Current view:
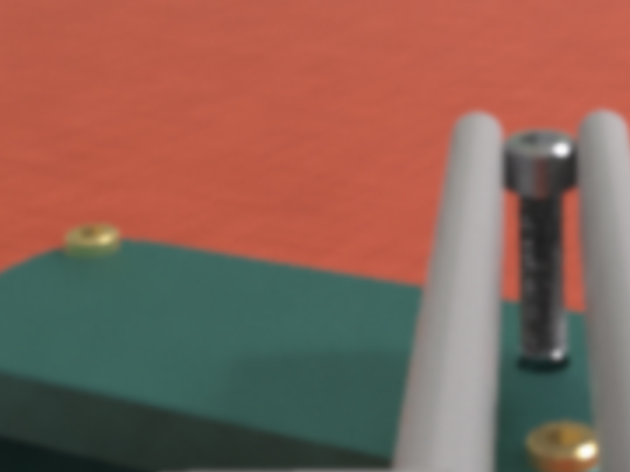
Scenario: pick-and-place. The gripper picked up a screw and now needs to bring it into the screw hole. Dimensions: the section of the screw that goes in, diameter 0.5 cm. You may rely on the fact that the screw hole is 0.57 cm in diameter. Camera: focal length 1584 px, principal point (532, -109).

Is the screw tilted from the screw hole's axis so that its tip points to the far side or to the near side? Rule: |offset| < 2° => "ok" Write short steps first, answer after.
If it were straight, the screw would be seen about 66° from end-on
It's seen about 66° from end-on
Its top leans 66 - 66 = 0°
=> ok
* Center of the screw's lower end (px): (542, 349)
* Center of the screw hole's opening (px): (543, 362)
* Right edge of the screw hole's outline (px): (570, 362)
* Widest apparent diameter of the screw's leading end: 46 px
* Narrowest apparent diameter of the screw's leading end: 20 px
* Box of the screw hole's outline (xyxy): [515, 351, 570, 374]
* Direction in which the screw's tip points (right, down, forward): [0.02, 0.99, 0.14]
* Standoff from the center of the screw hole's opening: 1.4 mm
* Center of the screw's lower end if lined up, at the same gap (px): (542, 349)
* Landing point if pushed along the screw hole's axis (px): (543, 362)
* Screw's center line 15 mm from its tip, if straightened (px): (540, 209)
